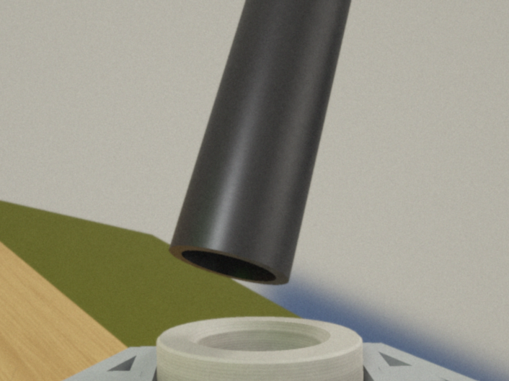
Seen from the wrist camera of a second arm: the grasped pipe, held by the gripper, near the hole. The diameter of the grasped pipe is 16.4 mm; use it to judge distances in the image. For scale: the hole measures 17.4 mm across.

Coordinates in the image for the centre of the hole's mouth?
(258, 333)
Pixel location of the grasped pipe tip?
(228, 266)
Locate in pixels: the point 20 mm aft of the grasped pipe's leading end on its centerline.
(263, 135)
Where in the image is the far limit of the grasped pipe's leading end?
(226, 277)
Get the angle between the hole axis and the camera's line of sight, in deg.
78
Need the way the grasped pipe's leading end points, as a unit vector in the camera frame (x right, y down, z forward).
[-0.25, 0.92, -0.29]
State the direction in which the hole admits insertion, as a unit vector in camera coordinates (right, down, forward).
[0.01, 1.00, -0.04]
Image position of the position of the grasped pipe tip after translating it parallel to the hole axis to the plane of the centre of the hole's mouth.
(229, 340)
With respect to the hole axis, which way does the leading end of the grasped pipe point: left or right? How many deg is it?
15° left
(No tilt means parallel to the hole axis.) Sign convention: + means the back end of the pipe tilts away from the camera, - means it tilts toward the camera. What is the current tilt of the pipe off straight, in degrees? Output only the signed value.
+16
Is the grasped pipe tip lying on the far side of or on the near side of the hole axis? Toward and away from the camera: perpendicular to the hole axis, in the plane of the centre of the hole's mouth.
near side
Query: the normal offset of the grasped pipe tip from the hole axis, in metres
0.0055
